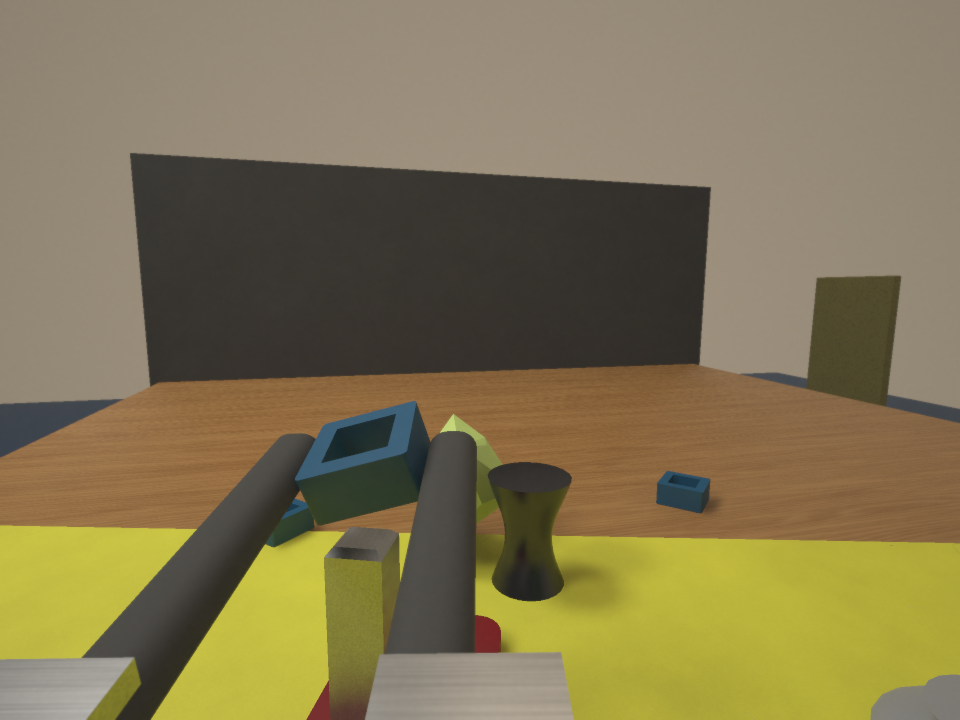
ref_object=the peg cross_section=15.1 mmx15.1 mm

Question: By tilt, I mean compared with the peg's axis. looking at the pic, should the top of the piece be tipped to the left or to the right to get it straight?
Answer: right
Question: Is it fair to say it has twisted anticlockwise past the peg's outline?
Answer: Yes
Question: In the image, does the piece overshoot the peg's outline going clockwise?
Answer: No.
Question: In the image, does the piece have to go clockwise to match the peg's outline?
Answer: Yes.
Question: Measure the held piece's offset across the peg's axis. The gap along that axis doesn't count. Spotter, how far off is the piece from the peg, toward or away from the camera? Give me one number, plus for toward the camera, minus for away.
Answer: +1.5 mm
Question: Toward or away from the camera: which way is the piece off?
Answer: Toward the camera
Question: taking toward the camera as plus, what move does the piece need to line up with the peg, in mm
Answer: -1.5 mm
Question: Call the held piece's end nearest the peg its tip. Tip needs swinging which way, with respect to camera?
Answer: Toward the camera.
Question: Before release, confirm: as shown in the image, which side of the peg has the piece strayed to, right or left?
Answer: Right
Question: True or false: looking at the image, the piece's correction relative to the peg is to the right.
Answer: False
